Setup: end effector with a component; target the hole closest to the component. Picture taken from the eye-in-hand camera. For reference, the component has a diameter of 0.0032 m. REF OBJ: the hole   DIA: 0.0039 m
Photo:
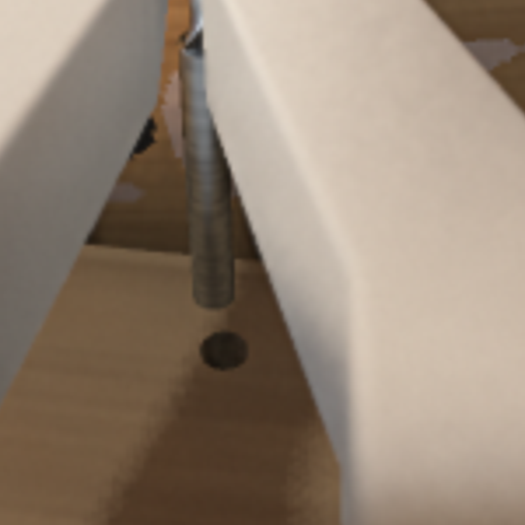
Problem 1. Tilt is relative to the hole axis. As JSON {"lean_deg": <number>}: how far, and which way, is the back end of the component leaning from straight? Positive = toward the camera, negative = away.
{"lean_deg": -3}
